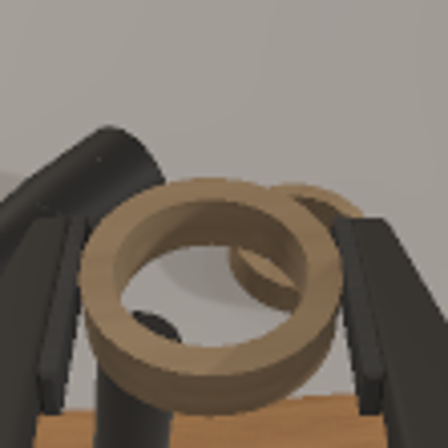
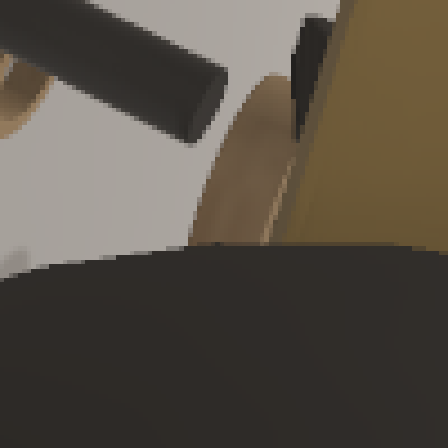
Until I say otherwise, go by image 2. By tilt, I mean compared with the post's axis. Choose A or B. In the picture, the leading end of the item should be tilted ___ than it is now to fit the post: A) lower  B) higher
B
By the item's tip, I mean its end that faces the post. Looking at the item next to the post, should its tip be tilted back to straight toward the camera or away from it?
Its tip should be tilted back toward the camera.
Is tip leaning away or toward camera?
away
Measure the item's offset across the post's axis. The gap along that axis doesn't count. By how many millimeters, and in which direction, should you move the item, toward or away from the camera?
3.0 mm toward the camera
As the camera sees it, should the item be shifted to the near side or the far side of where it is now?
the near side
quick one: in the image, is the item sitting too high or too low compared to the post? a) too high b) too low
b
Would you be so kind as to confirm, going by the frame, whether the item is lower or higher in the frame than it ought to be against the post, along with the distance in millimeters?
Lower, 7.6 mm
